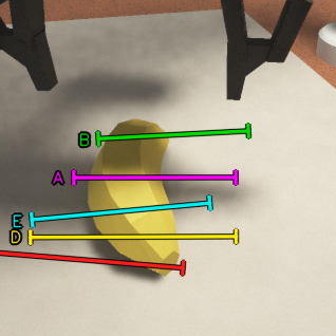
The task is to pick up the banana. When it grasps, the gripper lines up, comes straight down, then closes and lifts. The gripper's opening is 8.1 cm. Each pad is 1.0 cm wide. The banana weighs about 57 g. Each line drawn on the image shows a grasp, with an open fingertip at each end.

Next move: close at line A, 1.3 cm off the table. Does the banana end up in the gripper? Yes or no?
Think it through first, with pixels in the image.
Open fingertips: (73, 177) and (235, 177)
Way in: clear.
The fingers overlap it by 1.7 cm from their tips.
Width at the pads: 3.4 cm
Once gripped, the pads press on it about 5° from head-on.
Weight: about 57 g
Center of mass: (133, 177), 0.4 cm horizontally from the middle of where it's gripped
The pads can hold that.
Answer: Yes
